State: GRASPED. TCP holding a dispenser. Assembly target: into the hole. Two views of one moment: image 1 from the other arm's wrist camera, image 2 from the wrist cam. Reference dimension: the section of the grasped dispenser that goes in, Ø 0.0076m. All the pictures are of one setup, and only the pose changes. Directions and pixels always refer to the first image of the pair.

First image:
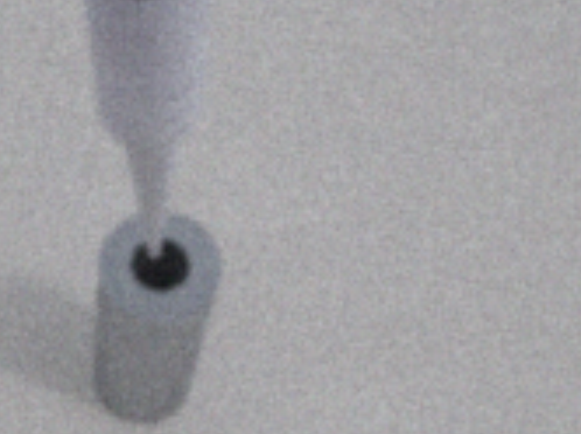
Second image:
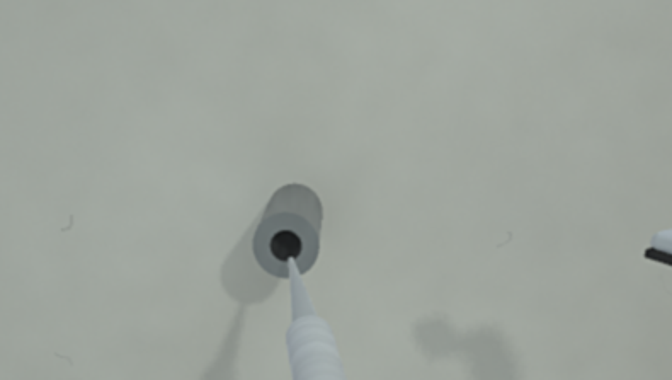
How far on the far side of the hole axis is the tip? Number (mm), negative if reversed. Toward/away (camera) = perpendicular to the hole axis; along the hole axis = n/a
-3
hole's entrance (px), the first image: (160, 264)
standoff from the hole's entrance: 9 mm

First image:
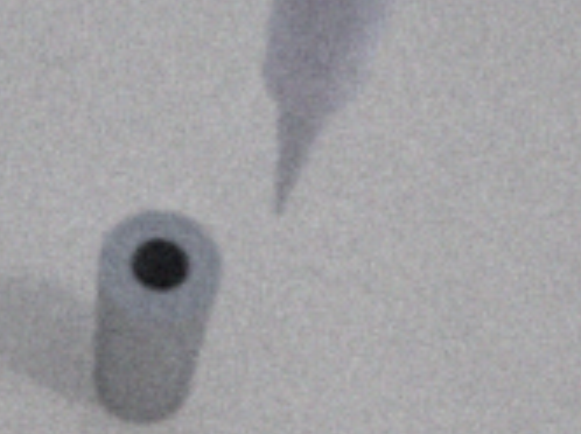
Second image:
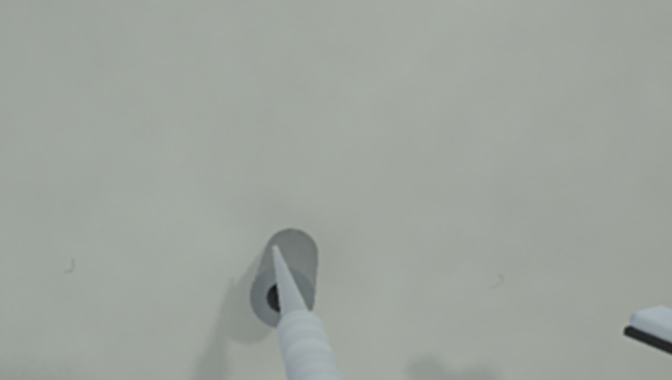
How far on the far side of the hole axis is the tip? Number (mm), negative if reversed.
9
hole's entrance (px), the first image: (160, 264)
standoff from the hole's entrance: 10 mm

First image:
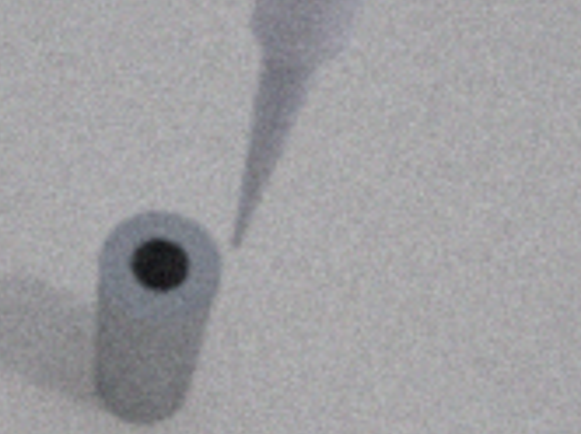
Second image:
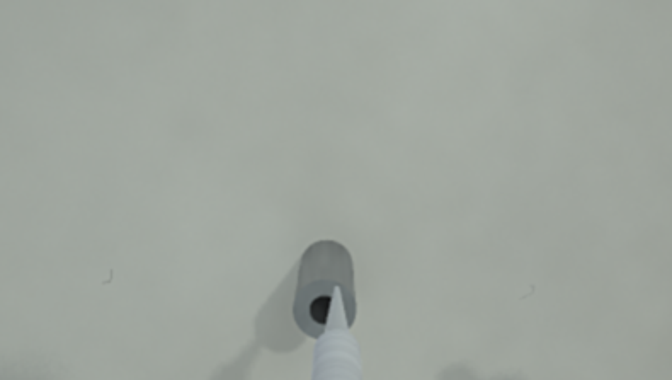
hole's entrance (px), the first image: (160, 264)
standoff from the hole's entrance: 11 mm
